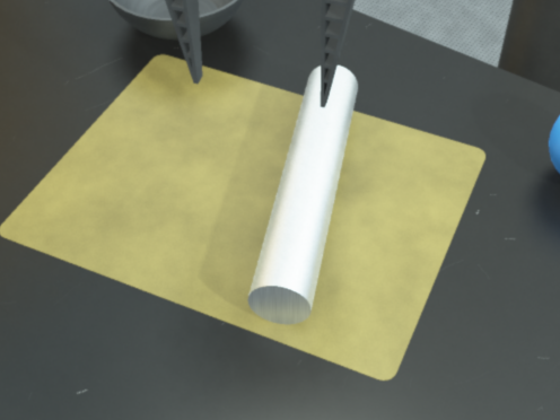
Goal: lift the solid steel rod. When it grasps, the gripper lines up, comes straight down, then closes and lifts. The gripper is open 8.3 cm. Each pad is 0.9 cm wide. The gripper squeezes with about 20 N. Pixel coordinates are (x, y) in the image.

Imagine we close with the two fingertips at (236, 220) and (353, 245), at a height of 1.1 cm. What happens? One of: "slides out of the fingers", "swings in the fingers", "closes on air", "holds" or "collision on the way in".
swings in the fingers
